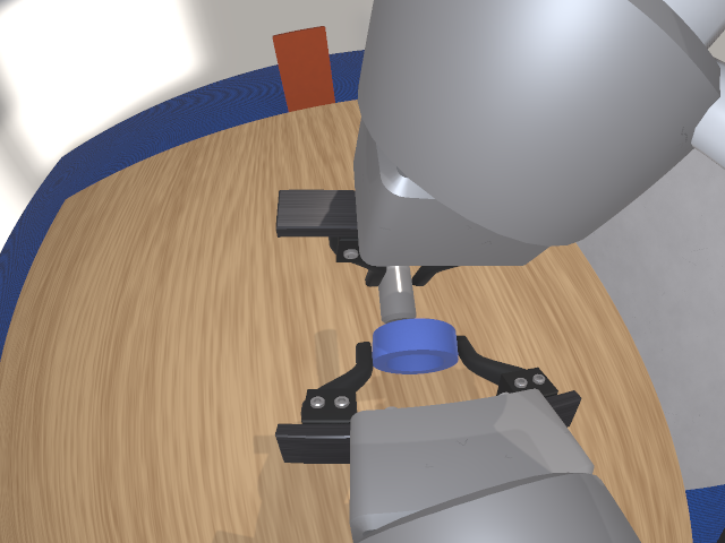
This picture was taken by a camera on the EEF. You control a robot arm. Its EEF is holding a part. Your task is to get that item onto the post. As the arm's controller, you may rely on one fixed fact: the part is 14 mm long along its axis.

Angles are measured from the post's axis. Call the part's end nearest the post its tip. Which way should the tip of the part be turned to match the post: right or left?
Left
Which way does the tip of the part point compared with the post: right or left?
Right
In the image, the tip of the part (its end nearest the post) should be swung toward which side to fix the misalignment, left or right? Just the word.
left
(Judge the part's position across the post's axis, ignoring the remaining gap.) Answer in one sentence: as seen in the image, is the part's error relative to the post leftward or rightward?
Its error is rightward.
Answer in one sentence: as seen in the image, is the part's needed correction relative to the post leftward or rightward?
Its needed correction is leftward.
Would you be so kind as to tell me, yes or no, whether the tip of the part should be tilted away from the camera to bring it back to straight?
No
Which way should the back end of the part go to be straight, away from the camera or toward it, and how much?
Away from the camera, 9.0 degrees.
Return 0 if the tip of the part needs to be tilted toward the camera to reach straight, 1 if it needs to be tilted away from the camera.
0
